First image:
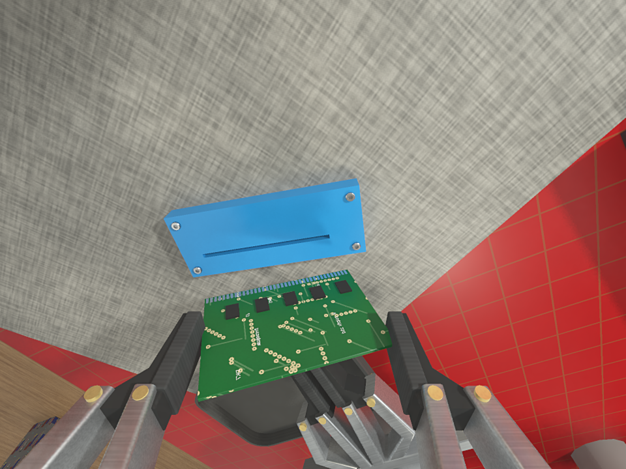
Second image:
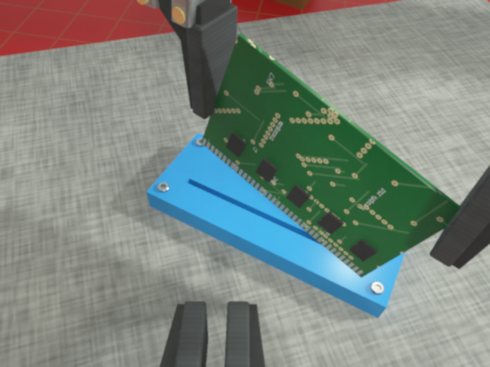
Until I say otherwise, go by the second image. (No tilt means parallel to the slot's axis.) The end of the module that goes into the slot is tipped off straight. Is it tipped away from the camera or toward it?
away
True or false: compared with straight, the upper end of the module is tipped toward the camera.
True
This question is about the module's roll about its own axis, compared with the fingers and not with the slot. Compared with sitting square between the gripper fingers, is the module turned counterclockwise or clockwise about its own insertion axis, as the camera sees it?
Counterclockwise
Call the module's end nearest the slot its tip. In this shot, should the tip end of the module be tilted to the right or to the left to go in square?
It should be tilted to the right.
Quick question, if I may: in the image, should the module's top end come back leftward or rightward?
It should come back 15° leftward.
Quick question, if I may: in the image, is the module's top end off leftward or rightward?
It is off 15° rightward.
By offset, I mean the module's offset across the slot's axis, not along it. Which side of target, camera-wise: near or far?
Near.
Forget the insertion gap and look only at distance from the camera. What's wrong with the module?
Too close to the camera.
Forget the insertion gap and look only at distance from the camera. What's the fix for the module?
Move it away from the camera.
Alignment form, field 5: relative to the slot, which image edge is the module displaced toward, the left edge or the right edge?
Right edge
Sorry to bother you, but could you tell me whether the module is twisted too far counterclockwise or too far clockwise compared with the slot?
Clockwise
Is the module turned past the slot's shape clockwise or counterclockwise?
clockwise
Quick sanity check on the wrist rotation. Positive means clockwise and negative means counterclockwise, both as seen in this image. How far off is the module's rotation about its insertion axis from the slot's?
8°
